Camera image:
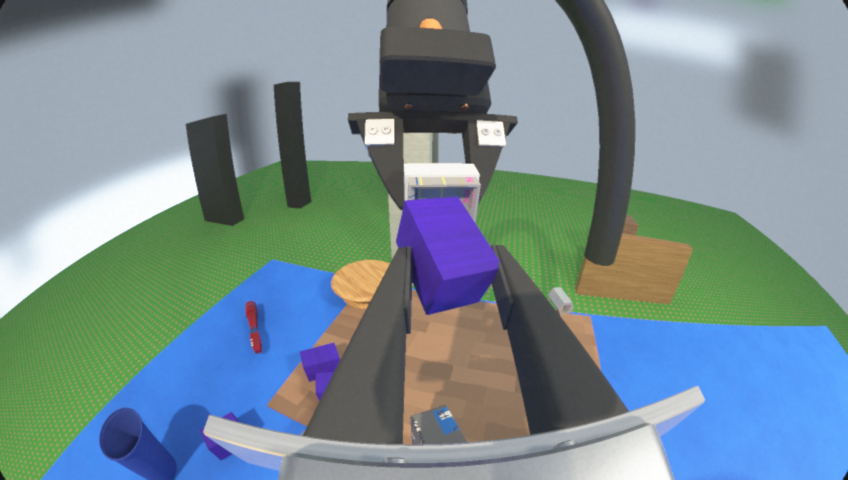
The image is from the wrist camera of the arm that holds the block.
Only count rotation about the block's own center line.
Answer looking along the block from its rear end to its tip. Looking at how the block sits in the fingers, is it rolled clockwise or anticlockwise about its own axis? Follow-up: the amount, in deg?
14 degrees clockwise
